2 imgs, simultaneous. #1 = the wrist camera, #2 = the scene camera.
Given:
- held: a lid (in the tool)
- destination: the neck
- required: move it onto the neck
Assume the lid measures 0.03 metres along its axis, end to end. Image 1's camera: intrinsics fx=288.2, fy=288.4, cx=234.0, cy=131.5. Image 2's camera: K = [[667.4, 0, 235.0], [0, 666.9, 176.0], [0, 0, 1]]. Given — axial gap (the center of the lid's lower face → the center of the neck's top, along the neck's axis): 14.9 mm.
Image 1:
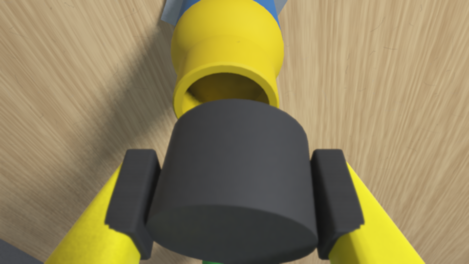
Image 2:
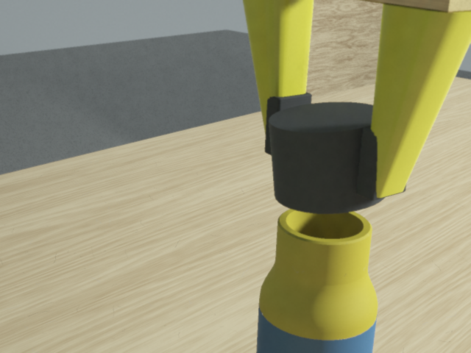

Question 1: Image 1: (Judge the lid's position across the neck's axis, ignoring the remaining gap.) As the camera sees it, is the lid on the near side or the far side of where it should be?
the far side

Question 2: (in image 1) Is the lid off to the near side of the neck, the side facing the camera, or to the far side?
far
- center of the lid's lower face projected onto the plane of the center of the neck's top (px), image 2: (327, 227)

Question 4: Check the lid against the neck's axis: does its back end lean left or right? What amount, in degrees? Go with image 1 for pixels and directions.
left, 4.7 degrees

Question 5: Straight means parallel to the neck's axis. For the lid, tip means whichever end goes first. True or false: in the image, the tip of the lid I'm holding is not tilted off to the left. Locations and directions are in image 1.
True

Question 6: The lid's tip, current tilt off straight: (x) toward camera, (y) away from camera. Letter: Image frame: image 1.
x
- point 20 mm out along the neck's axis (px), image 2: (328, 174)
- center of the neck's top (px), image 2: (324, 222)
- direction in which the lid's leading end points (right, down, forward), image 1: [0.08, -0.77, 0.63]
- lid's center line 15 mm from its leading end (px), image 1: (235, 188)
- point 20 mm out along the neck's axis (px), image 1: (224, 153)

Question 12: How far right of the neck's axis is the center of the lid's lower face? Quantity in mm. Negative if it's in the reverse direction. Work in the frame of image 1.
+4.5
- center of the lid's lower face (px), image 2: (330, 192)
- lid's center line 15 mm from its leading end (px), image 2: (328, 154)
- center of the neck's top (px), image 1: (225, 109)
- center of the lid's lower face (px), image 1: (239, 146)
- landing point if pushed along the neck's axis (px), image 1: (238, 114)
